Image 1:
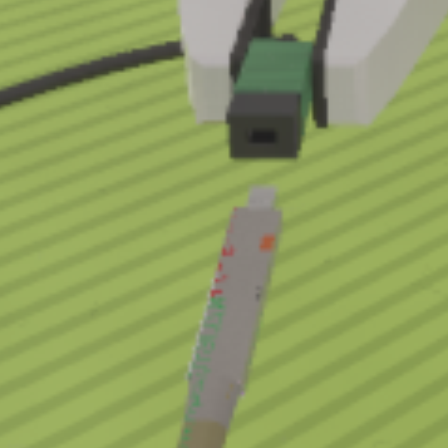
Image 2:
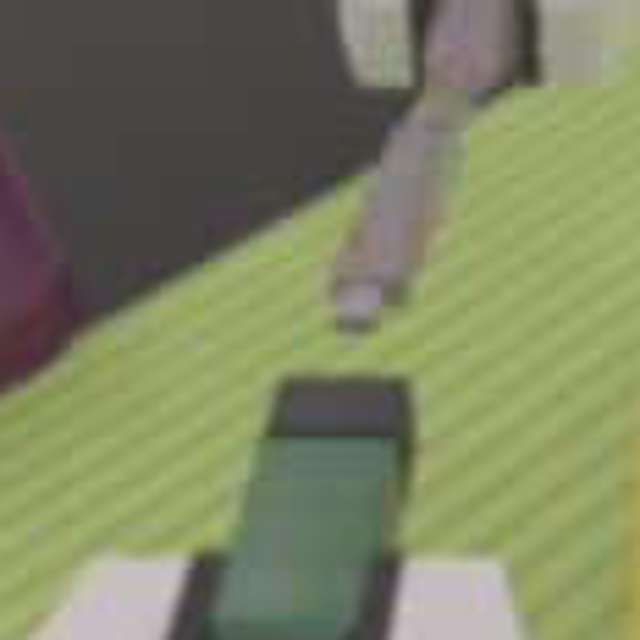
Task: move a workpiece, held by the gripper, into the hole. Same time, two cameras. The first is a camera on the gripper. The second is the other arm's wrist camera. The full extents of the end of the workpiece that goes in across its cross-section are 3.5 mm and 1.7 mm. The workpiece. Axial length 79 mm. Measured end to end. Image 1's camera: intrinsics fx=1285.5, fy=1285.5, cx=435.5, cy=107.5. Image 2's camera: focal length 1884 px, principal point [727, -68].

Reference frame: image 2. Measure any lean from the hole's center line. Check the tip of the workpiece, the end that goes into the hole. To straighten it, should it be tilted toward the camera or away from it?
Away from it

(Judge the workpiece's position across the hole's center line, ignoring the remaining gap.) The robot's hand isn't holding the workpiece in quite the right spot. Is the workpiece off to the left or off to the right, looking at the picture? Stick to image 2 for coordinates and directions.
It's off to the left.

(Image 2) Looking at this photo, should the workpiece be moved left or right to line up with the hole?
It should be moved right.

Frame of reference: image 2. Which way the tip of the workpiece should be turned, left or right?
It should be turned to the right.

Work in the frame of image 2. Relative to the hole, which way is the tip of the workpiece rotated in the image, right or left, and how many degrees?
Left, 5 degrees

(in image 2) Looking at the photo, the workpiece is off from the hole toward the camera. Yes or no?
No

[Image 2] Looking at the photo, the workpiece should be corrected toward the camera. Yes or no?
Yes
